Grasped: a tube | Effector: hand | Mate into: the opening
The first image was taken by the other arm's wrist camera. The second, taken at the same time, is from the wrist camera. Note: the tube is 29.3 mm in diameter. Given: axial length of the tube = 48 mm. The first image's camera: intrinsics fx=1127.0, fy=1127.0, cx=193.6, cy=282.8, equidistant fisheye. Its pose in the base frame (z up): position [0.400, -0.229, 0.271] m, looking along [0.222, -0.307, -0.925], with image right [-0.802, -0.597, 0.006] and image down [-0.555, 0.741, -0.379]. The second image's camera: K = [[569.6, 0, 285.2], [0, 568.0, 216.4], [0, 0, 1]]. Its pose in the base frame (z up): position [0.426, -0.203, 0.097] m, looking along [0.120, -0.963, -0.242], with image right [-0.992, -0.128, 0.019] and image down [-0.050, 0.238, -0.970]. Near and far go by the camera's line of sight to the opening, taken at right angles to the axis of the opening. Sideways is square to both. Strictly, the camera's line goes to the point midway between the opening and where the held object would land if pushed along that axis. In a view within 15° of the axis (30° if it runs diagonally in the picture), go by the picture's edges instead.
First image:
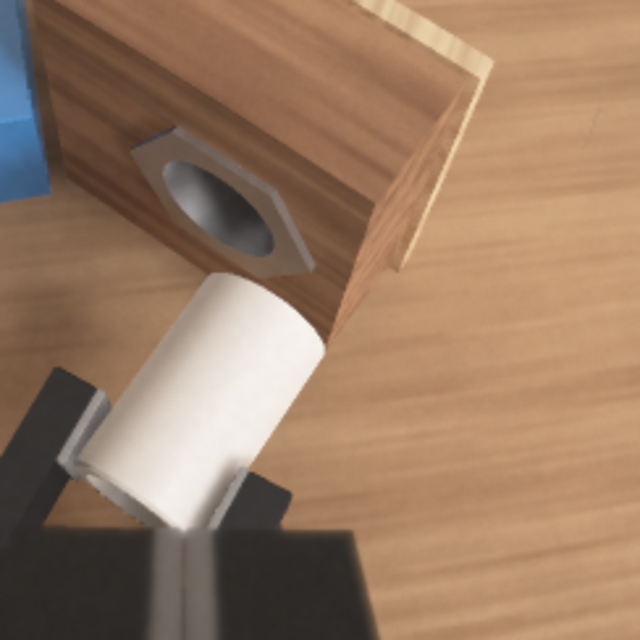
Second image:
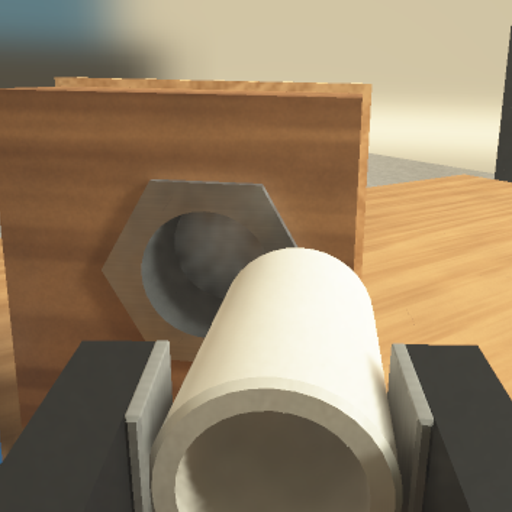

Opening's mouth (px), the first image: (217, 210)
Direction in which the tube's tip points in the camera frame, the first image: [0.56, -0.77, 0.32]
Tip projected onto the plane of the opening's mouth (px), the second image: (304, 294)
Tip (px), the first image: (264, 317)
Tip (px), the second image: (297, 319)
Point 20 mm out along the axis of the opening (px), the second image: (177, 312)
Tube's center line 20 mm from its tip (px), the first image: (211, 393)
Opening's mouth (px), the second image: (205, 276)
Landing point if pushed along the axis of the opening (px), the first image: (300, 271)
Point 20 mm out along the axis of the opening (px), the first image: (161, 279)
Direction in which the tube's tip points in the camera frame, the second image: [0.08, -0.24, 0.97]
